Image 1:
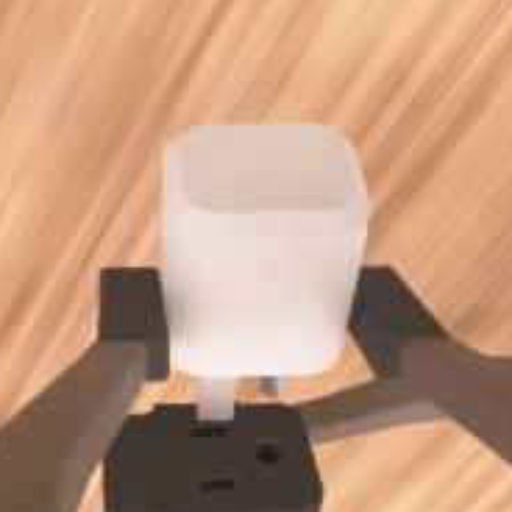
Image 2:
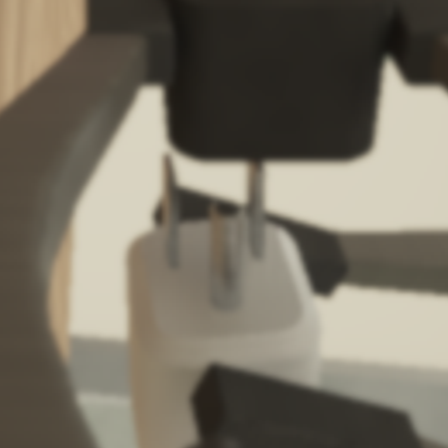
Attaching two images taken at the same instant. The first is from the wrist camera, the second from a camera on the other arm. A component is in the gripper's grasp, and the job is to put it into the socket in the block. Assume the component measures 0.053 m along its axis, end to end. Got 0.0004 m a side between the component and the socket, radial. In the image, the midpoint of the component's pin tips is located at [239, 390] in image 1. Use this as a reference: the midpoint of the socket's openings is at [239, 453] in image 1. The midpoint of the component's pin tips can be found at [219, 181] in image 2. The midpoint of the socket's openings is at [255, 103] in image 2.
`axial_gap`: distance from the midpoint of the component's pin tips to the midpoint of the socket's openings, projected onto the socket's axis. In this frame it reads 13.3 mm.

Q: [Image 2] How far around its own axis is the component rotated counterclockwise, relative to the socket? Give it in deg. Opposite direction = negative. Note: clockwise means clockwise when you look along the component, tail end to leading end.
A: -5

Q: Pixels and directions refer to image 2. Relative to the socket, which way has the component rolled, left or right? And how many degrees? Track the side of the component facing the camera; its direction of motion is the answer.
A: Right, 5 degrees

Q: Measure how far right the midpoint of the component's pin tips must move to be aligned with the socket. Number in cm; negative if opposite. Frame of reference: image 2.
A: 0.42

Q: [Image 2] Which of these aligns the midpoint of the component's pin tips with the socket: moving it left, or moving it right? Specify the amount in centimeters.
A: Right, 0.42 cm
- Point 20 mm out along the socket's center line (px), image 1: [246, 382]
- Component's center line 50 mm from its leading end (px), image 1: [263, 179]
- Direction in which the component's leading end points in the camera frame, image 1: [0.02, 0.71, 0.71]
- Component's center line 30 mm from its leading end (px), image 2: [219, 340]
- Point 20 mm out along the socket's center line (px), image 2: [247, 219]
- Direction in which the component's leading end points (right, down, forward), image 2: [-0.05, -0.88, -0.47]
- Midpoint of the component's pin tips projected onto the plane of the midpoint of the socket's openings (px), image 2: [224, 102]
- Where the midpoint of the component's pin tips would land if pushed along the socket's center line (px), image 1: [235, 436]

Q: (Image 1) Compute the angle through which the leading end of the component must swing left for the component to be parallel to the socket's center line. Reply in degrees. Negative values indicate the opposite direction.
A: -1
